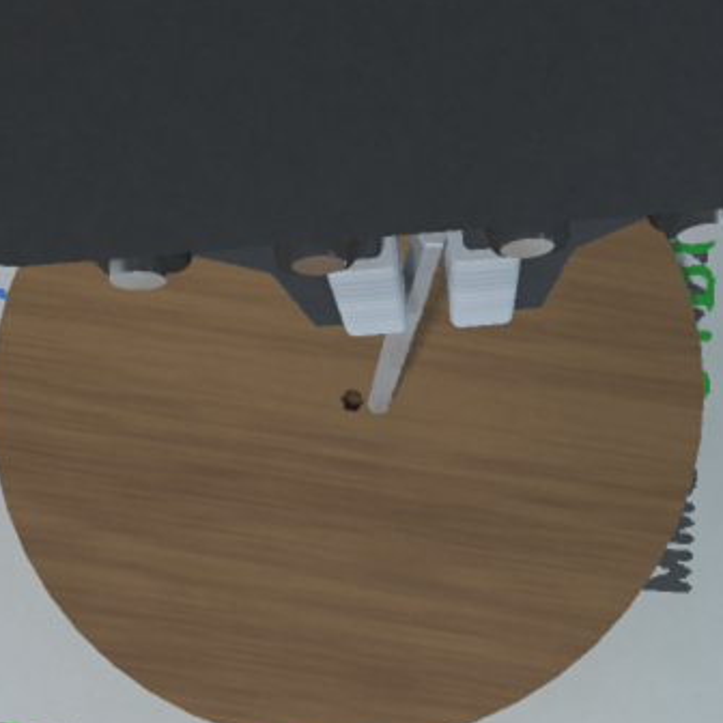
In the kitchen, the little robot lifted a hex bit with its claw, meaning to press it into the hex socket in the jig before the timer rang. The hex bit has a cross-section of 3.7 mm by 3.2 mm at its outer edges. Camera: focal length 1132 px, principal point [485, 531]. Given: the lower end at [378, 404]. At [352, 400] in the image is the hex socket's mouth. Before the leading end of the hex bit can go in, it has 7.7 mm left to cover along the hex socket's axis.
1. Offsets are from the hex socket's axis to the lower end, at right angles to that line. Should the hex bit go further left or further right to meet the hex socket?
left
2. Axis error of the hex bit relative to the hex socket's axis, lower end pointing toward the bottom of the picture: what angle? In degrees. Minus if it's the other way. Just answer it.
-1
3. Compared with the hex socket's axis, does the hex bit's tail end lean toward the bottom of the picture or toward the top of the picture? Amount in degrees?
Down, 1°
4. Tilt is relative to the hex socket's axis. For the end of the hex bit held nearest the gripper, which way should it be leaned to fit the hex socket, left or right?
left
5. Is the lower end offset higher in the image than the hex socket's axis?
No
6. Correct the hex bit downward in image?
No
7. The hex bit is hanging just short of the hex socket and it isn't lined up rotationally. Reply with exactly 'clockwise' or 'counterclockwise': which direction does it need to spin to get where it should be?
clockwise
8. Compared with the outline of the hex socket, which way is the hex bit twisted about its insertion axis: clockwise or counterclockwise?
It's twisted counterclockwise.
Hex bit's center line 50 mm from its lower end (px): [402, 325]
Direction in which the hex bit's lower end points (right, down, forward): [-0.15, 0.09, 0.98]
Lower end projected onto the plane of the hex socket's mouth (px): [382, 414]
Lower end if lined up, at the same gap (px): [346, 389]
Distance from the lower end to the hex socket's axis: 5.9 mm
